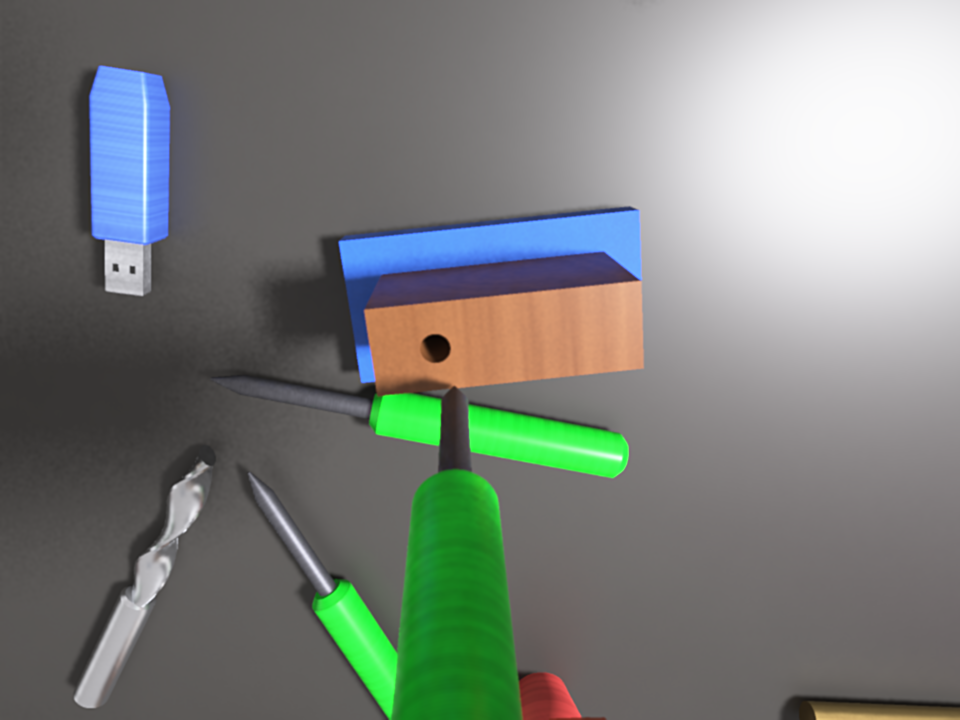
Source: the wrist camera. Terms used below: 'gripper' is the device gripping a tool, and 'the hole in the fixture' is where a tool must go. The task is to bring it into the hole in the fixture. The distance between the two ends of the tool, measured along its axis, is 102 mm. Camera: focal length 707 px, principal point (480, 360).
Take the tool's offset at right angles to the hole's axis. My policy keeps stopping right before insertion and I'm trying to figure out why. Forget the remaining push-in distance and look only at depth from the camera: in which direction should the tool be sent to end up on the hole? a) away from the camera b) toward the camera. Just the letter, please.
b

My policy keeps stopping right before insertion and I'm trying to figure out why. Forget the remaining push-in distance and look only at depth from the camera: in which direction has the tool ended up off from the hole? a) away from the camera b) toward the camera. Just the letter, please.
a

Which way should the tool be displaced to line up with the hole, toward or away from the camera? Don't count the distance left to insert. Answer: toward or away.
toward

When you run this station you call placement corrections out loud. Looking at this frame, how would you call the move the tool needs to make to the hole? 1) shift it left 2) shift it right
1

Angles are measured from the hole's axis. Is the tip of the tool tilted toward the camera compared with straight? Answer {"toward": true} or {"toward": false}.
{"toward": true}

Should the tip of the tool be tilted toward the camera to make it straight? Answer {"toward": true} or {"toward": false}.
{"toward": false}

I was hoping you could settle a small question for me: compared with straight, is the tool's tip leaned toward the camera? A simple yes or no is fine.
Yes
